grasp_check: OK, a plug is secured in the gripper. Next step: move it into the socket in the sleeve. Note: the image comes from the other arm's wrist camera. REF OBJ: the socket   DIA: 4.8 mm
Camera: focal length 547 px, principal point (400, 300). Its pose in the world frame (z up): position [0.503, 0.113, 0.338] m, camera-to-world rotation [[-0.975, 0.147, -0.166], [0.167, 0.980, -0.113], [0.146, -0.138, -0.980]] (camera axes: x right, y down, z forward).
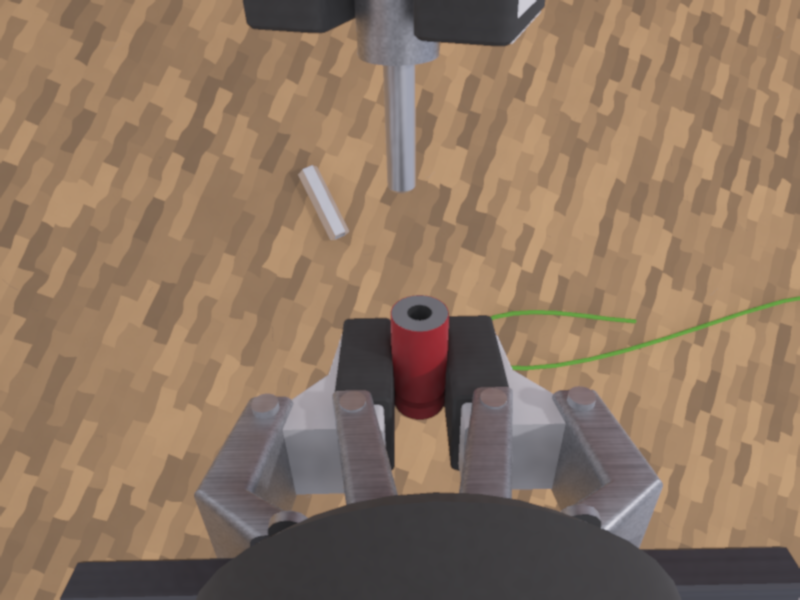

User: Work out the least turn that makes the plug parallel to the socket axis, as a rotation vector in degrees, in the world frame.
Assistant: [0, 0, 0]

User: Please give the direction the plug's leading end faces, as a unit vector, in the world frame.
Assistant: [-0.01, 0.71, -0.71]

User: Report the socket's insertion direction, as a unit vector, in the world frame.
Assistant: [-0.01, 0.71, -0.71]

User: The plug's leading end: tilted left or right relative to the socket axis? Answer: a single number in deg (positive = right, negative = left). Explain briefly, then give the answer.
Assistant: Leading end at (401, 189)
20 mm back along its center line: (398, 36)
If it were straight, that would be at (398, 36)
The difference has a component of 0.0 px right
At about 8.33 px/mm, that's 0.0 / 8.33 = 0.0 mm
Its rear end leans asin(0.0 / 20) = 0° that way
Answer: 0

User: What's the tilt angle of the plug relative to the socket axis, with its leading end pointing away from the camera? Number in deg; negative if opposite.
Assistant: 0

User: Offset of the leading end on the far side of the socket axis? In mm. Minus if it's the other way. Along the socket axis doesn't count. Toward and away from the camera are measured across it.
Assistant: -8.4

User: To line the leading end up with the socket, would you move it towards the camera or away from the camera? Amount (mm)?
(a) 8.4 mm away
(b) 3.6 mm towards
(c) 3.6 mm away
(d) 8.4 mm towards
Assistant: a

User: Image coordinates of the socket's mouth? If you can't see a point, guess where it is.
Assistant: (419, 312)

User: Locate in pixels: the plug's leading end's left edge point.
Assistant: (391, 189)

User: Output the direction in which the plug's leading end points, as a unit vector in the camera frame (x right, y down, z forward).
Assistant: [0.02, 0.79, 0.61]

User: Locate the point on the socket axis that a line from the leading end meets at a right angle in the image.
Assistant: (419, 164)

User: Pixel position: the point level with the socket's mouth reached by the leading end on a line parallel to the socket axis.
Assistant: (404, 343)
